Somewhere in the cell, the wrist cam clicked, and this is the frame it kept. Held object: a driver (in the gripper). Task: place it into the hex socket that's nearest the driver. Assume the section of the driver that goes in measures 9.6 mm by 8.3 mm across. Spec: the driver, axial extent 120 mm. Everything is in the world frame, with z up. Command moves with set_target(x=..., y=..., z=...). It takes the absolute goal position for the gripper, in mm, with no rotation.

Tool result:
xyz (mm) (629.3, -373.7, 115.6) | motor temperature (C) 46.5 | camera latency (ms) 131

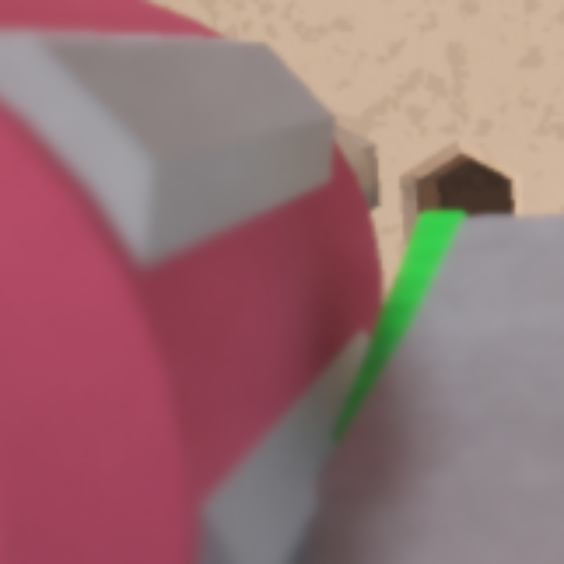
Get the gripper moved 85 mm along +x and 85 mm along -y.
set_target(x=714.3, y=-458.7, z=115.6)
